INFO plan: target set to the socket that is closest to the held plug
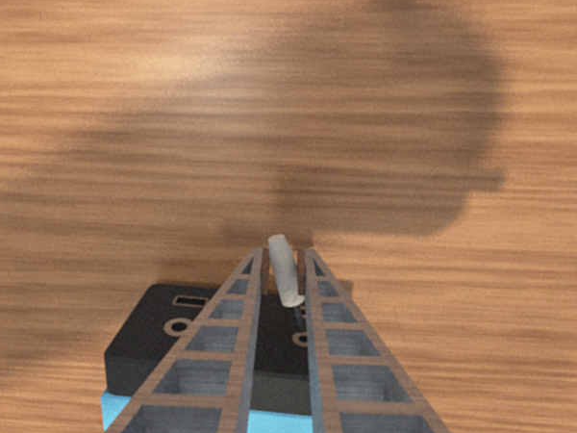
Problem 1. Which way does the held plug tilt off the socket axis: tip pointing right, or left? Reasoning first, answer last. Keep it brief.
Tip at (301,331)
30 mm back along its center line: (282,261)
If it were straight, that would be at (309,260)
The difference has a component of 26.3 px left
At about 2.81 px/mm, that's 26.3 / 2.81 = 9.4 mm
Its back end leans asin(9.4 / 30) = 18° that way, so its tip points right
So: Right

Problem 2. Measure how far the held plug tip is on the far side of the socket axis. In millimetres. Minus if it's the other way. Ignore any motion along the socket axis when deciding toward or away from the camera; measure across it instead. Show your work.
Tip at (301,331), socket at (303,339)
Gap along the axis ≈ 3.0 mm
Pushed straight in, it lands at (301,338)
Its miss has a component of 0.6 px away from the camera
Scale that way ≈ 1.65 px/mm
Offset = 0.6 / 1.65 = 0.4 mm
So: 0.4
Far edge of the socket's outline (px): (304,335)
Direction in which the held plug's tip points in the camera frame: [0.25, 0.92, 0.31]
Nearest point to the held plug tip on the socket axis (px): (304,332)
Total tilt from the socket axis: 18°
